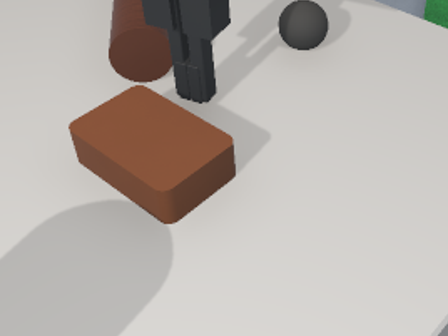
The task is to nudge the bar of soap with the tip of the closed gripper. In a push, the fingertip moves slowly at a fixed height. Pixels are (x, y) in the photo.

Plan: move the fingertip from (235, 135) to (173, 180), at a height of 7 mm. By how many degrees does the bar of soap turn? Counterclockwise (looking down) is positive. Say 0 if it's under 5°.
-37

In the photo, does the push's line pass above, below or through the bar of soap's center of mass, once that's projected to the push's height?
Below it

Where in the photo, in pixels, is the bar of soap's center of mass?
(153, 149)

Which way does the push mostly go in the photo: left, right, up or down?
left
